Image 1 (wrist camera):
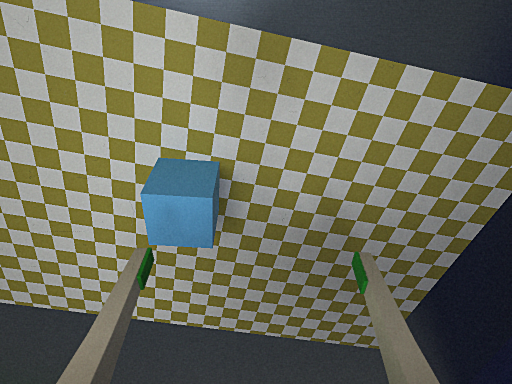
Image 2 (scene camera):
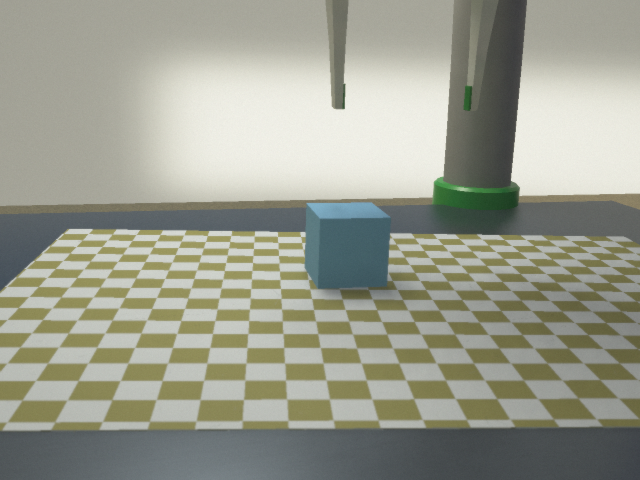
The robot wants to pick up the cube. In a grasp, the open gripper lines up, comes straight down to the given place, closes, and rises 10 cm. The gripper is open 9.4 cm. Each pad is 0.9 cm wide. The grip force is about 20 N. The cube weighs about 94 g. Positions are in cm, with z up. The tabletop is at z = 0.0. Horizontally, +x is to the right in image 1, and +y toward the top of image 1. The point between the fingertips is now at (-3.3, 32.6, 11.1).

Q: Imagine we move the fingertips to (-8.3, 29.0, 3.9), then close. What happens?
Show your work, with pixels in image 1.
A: Open fingertips: (119, 212) and (250, 215)
Their height above the table: 3.9 cm
Way in: clear.
The fingers overlap it by 0.8 cm from their tips.
Width at the pads: 4.6 cm
Once gripped, the pads press on it head-on.
Weight: about 94 g
Center of mass: (185, 202), 0.1 cm horizontally from the middle of where it's gripped
The pads can hold that.
Answer: It's held firmly, and lifts cleanly.

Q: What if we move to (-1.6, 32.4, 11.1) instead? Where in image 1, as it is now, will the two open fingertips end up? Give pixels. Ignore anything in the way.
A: (189, 255) and (388, 259)

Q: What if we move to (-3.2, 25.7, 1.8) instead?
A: (199, 227) and (312, 229)
